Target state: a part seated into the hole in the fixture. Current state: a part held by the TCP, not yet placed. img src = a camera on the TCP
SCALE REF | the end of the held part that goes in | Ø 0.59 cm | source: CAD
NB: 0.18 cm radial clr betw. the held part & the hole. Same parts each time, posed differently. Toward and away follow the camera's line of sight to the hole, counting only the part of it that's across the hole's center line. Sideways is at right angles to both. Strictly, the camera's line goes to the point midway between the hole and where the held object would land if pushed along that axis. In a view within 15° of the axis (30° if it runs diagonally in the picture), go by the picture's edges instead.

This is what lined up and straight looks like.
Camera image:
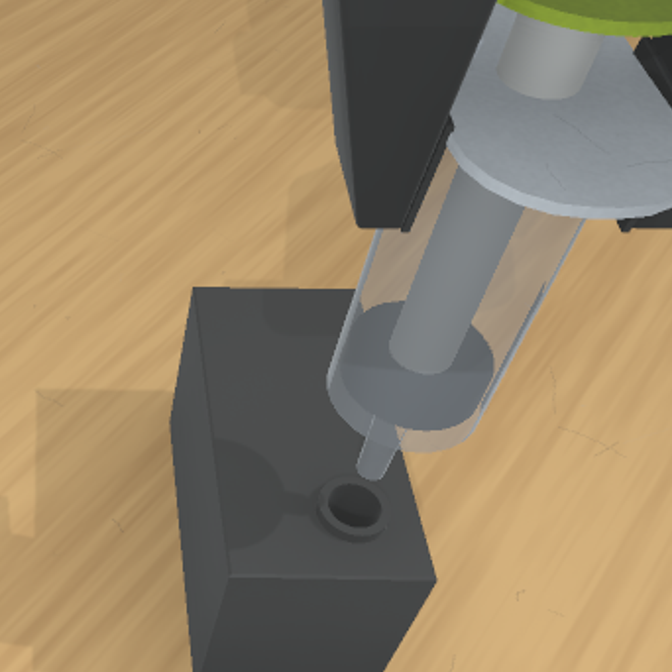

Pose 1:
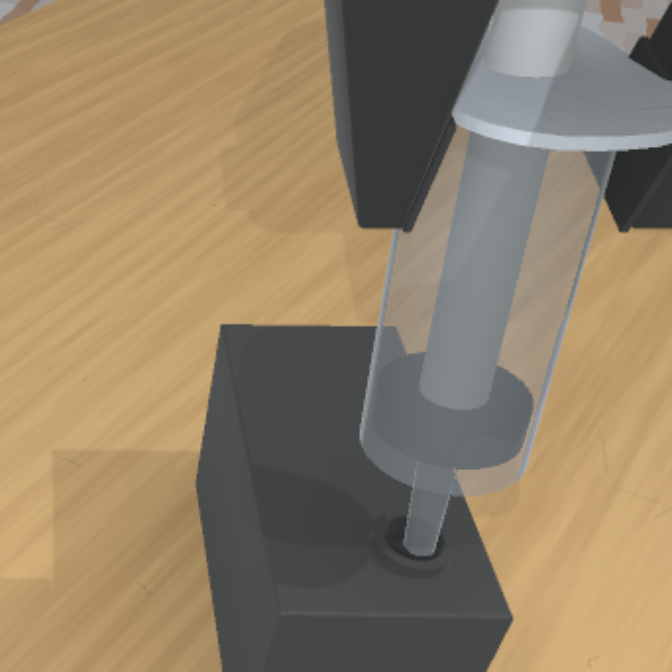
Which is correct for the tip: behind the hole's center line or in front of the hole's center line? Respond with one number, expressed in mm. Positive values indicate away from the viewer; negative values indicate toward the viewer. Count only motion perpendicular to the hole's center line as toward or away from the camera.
-2
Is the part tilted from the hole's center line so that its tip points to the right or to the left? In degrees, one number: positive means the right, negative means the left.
6

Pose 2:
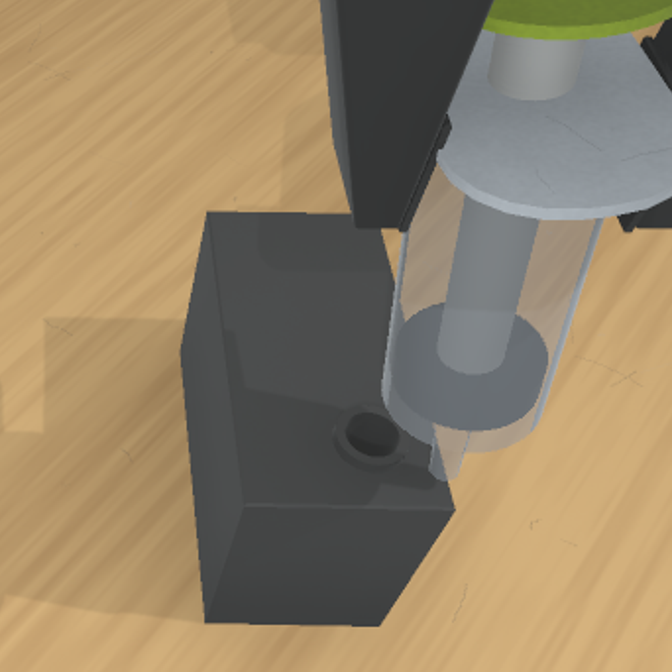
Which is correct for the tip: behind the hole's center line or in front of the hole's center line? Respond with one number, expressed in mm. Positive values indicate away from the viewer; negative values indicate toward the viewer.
-1
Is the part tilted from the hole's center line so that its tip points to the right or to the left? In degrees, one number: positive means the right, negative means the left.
10

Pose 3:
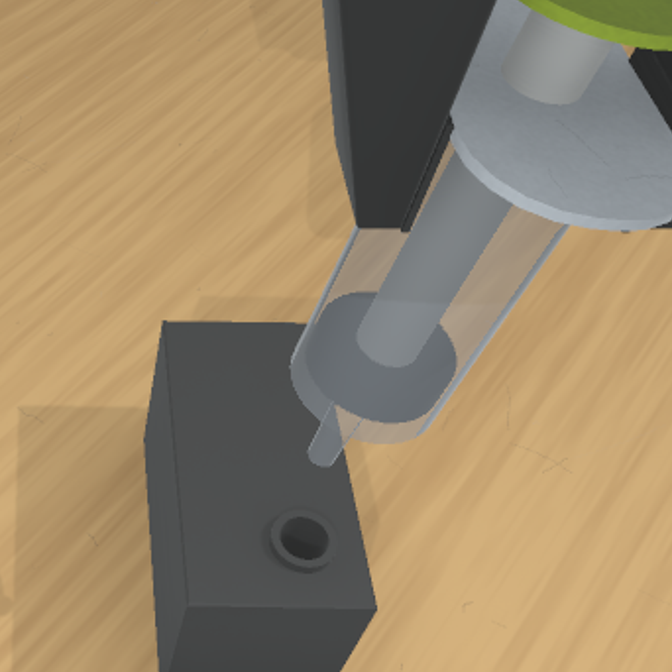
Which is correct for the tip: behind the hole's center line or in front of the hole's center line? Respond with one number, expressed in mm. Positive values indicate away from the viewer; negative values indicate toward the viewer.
-2
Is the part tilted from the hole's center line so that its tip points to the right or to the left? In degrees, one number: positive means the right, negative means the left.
-5

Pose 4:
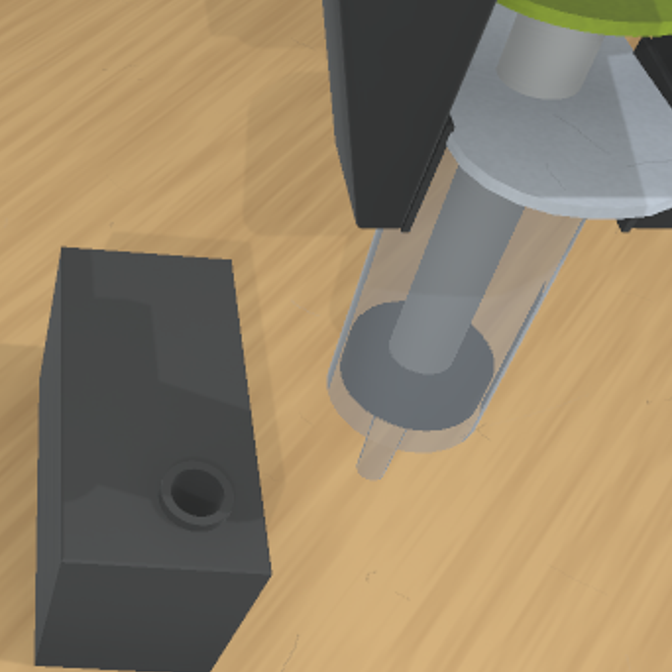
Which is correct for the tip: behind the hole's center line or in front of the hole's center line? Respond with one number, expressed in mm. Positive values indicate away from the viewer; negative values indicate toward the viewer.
17
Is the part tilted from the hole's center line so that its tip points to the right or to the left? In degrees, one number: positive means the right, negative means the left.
7

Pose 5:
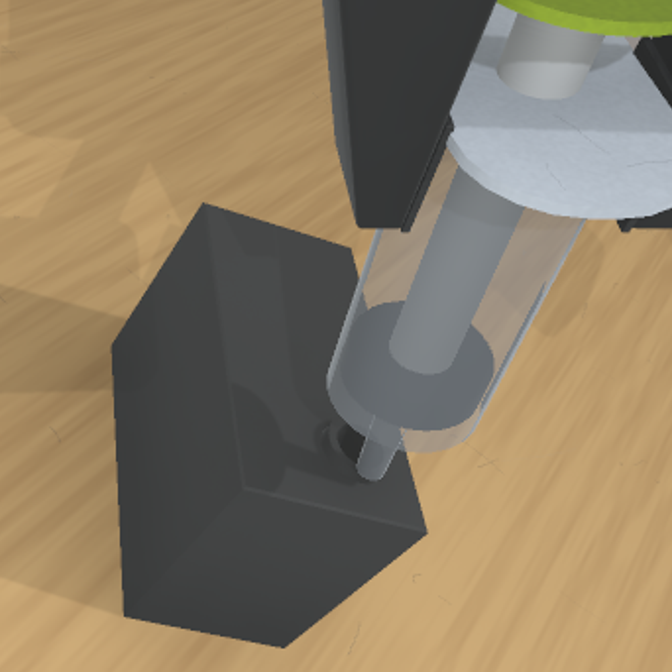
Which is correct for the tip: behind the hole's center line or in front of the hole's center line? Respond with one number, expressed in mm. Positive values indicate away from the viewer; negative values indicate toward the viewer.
-4
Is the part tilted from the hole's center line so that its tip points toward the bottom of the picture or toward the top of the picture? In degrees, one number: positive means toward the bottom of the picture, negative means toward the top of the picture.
15

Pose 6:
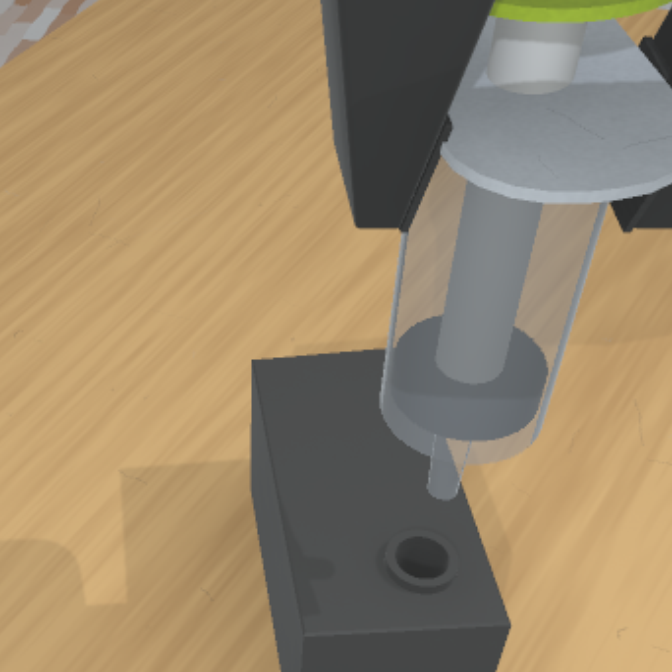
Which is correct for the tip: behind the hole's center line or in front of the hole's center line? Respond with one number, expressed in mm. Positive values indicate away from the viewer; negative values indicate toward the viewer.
-2
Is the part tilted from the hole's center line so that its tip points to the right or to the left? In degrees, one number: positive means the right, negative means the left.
0

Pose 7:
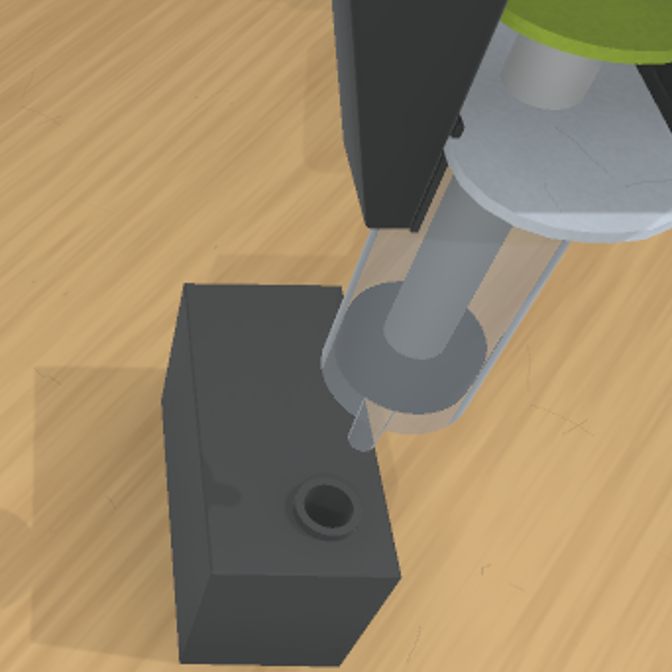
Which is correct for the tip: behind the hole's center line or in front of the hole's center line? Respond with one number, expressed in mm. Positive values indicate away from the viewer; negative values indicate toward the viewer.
0
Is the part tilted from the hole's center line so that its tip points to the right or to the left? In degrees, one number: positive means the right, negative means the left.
0
